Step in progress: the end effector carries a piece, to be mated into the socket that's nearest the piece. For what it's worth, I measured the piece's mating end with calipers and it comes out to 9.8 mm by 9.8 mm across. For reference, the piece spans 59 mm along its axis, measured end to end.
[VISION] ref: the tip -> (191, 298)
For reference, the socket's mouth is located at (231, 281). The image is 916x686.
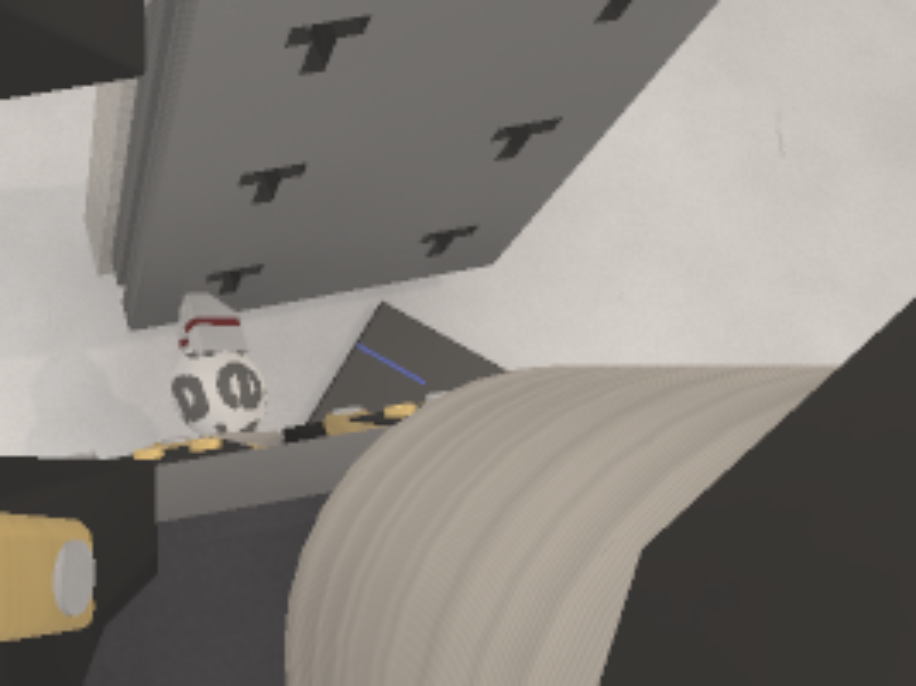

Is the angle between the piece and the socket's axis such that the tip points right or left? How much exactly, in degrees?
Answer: left, 1 deg
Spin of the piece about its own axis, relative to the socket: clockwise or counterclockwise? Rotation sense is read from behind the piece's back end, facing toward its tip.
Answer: clockwise
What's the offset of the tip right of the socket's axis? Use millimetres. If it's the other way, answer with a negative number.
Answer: -7.7
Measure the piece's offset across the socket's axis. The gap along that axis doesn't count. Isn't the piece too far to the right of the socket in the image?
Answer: No
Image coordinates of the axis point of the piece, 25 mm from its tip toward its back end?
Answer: (229, 424)
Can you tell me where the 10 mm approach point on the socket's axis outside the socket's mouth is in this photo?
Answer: (245, 331)
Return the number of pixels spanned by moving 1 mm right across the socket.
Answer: 5.6
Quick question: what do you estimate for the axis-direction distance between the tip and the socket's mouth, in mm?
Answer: 1.1 mm
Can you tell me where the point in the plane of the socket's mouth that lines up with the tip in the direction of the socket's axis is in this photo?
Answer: (189, 293)
